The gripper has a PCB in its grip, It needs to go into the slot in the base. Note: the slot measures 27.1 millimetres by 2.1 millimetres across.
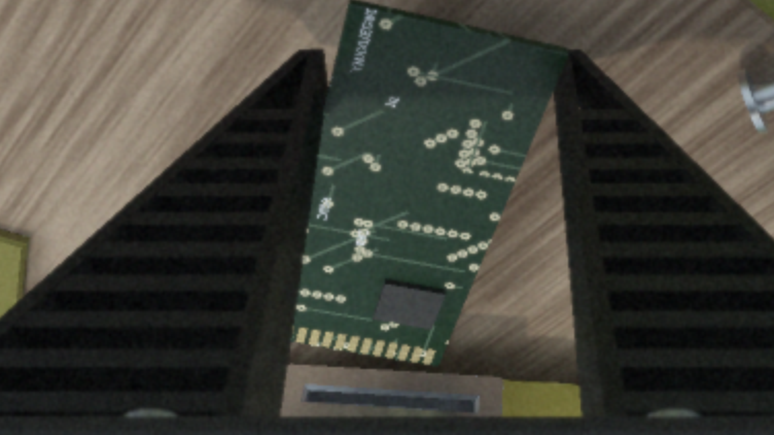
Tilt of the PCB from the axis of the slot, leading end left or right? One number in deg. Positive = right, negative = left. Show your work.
Leading end at [355, 349]
50 mm back along its center line: [433, 109]
If it were straight, that would be at [326, 99]
The difference has a component of 105.9 px right
At about 8.04 px/mm, that's 105.9 / 8.04 = 13.2 mm
Its rear end leans asin(13.2 / 50) = 15° that way, so its leading end points left
=> -15
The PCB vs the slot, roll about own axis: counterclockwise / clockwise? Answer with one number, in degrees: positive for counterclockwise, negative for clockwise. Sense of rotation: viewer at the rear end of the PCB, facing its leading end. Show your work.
Across its leading end, its midline runs from [270, 334] to [438, 362]
Matched to the slot, that would run from [271, 329] to [437, 368]
So it's rolled about 4° counterclockwise
=> 4
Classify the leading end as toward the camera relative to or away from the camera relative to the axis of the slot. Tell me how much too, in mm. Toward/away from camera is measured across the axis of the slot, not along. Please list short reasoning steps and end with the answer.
Leading end at [355, 349], slot at [390, 398]
Gap along the axis ≈ 9.4 mm
Pushed straight in, it lands at [359, 385]
Its miss has a component of 17.3 px away from the camera
Scale that way ≈ 5.27 px/mm
Offset = 17.3 / 5.27 = 3.3 mm
=> 3.3 mm away
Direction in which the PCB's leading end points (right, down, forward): [-0.27, 0.75, 0.61]
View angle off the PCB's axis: 38°
